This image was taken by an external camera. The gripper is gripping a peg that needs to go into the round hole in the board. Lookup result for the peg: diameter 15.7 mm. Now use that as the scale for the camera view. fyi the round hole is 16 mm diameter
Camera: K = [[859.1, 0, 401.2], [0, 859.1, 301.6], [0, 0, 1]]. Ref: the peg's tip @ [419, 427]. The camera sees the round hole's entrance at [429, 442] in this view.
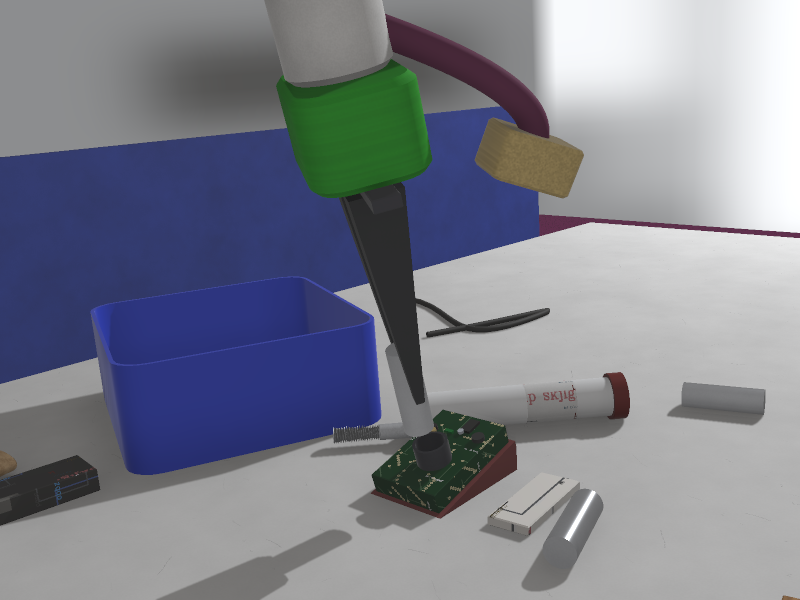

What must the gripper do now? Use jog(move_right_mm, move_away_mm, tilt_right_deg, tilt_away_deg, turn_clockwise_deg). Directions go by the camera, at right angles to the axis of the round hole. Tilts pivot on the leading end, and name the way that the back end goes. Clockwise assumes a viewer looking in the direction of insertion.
jog(3.4, 0.6, -2, 1, 0)

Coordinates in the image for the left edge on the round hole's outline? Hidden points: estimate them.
[415, 446]

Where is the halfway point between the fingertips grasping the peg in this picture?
[414, 391]

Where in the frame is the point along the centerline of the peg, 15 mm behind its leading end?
[413, 403]

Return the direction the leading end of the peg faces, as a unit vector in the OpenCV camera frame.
[0.20, 0.88, 0.43]

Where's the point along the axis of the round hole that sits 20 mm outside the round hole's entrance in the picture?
[421, 410]

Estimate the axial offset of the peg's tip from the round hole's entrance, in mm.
10.8

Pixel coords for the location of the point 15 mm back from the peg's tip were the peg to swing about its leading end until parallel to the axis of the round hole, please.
[412, 403]

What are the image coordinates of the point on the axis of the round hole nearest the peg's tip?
[425, 425]

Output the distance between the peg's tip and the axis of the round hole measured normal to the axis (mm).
3.5
